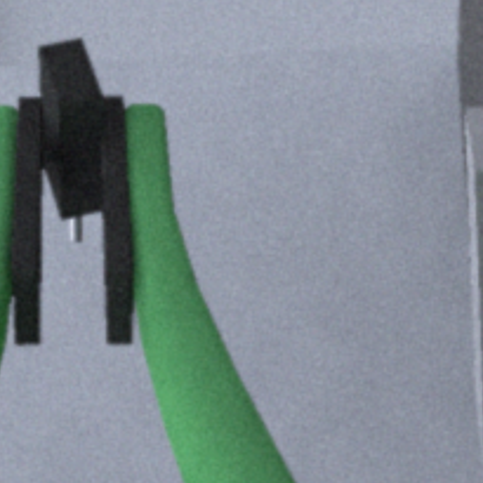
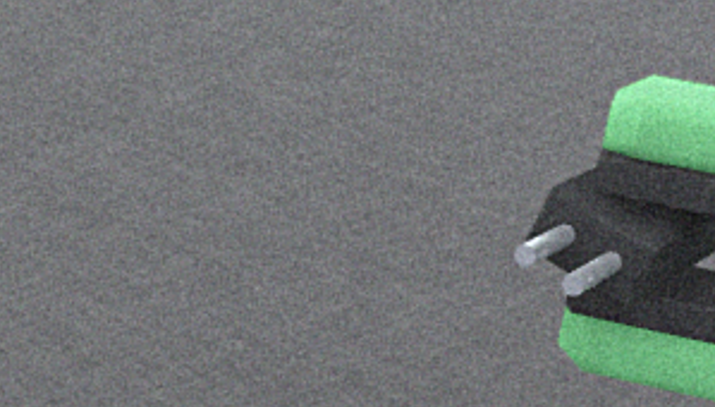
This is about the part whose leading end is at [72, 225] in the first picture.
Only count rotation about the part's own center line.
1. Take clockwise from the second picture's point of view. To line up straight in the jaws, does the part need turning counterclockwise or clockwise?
Counterclockwise
